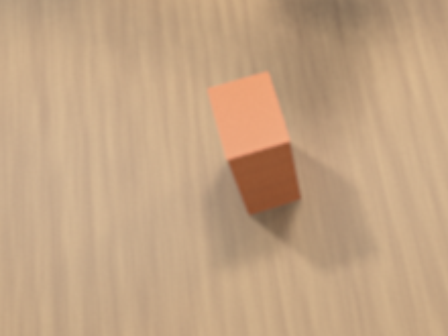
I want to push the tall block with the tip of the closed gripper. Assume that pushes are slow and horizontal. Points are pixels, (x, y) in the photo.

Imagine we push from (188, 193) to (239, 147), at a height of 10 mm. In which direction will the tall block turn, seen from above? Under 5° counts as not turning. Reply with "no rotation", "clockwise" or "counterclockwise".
clockwise
